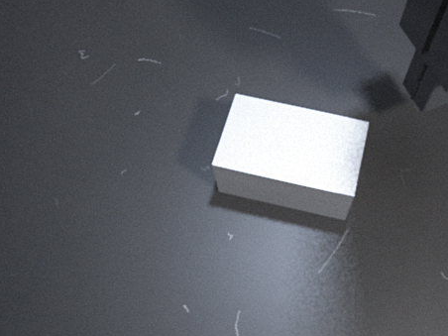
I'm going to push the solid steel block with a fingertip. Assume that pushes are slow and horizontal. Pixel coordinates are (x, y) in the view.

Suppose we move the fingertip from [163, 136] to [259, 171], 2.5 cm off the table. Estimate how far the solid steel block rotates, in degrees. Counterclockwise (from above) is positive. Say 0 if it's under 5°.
28
